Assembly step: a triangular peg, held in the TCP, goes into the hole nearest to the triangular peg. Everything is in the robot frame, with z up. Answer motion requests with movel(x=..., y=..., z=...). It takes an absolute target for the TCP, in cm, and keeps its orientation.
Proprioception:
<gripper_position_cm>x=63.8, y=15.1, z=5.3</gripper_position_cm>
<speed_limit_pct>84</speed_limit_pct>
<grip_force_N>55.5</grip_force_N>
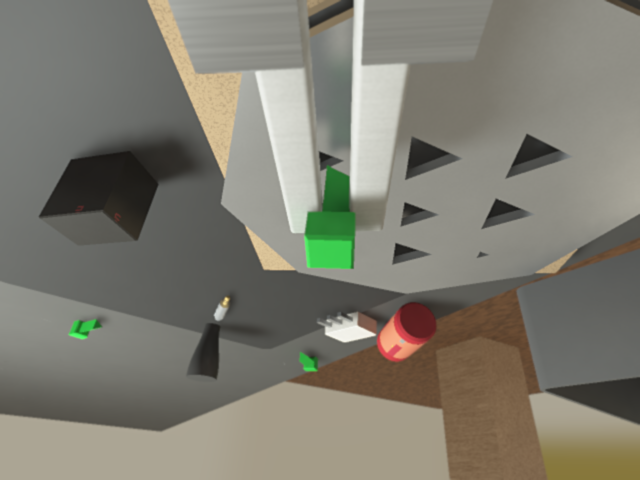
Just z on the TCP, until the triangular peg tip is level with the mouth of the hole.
movel(x=63.8, y=15.1, z=4.5)
